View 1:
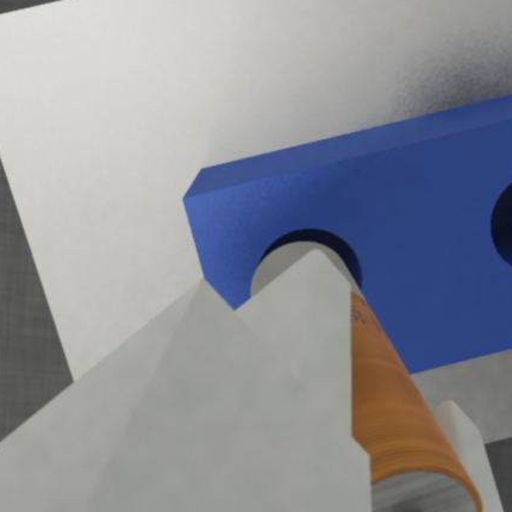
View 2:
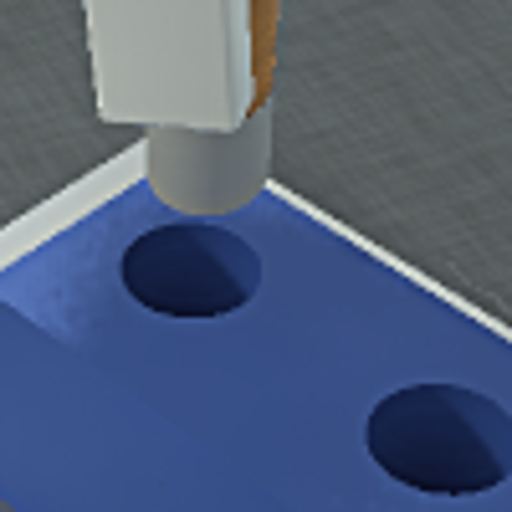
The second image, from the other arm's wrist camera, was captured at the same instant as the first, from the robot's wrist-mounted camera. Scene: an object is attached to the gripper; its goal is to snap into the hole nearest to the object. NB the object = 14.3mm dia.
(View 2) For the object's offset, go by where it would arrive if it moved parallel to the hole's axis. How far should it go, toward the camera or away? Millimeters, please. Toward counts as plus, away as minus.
+3.2 mm

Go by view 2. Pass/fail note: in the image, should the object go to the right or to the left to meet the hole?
To the left

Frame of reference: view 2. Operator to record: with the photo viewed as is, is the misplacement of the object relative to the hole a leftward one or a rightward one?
Rightward

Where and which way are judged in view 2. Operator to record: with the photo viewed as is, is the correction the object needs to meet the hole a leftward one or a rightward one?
Leftward

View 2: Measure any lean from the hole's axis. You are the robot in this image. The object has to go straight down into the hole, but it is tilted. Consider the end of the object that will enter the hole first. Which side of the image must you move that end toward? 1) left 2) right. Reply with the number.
1

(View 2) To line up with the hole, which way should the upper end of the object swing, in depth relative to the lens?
Away from the lens
